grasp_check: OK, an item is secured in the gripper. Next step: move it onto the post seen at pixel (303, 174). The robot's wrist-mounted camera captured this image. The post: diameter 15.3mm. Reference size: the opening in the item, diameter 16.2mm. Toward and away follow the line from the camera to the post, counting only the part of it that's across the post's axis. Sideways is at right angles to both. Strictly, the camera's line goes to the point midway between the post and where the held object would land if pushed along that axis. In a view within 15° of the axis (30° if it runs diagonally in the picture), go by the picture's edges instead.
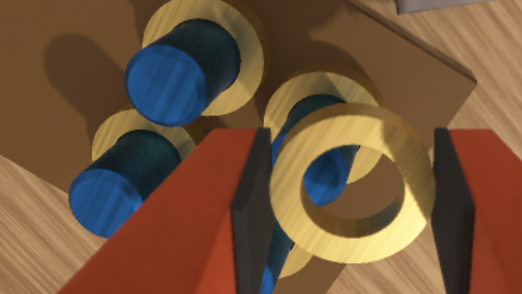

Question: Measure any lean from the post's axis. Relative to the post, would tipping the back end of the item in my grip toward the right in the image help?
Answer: No

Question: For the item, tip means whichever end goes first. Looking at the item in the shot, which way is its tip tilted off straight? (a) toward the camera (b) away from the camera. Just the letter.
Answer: b

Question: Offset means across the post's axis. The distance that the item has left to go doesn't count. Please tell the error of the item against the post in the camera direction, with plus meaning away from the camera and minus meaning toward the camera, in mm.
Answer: -7.3 mm

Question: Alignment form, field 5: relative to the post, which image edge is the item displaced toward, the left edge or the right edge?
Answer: Right edge
